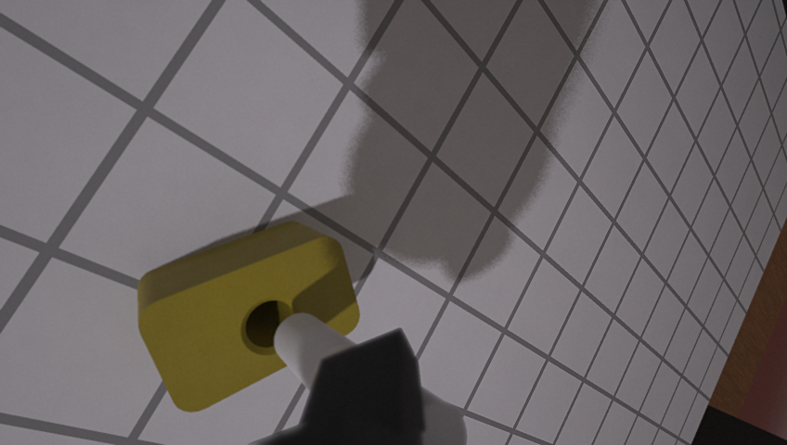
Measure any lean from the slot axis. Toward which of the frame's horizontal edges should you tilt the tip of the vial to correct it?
Toward the top edge
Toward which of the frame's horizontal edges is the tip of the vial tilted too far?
Toward the bottom edge
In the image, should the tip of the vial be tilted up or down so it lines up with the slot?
up
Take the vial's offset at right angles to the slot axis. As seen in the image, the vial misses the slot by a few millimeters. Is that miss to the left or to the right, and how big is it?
To the right, 4.6 mm
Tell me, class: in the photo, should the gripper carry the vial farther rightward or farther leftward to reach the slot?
It should carry it farther leftward.
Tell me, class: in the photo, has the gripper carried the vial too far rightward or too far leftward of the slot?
It has carried it too far rightward.
